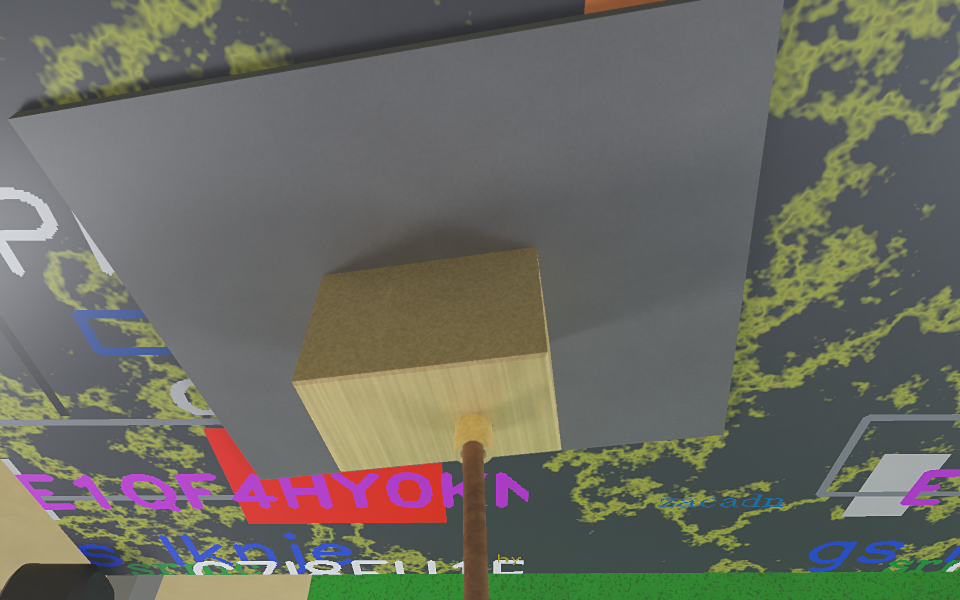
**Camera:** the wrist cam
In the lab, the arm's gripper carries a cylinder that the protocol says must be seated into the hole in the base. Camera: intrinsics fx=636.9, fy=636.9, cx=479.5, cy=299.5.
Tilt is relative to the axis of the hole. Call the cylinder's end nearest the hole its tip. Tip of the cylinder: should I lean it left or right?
Right.

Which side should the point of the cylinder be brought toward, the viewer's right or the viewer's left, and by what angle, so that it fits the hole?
The viewer's right, 1.6°

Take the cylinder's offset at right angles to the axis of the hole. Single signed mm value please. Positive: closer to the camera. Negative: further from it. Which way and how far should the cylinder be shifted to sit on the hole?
-3.5
